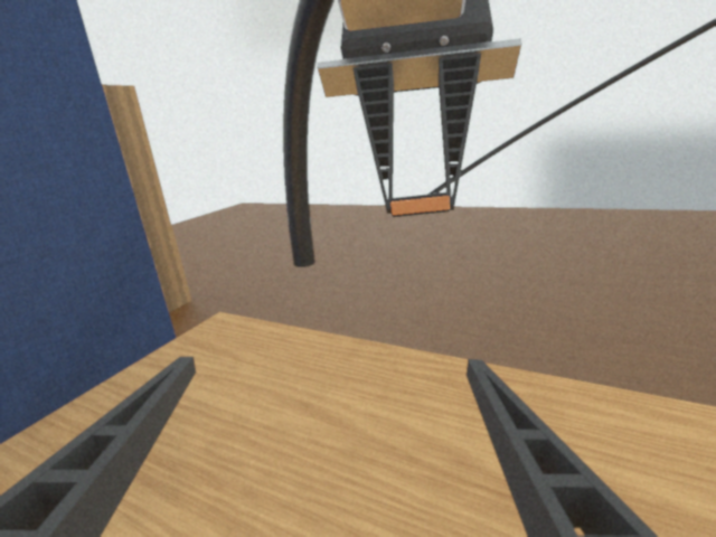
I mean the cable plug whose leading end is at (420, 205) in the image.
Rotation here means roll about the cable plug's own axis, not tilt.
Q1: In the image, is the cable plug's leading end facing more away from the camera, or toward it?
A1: Toward

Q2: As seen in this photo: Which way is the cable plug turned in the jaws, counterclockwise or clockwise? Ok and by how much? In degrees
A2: Counterclockwise, 3°
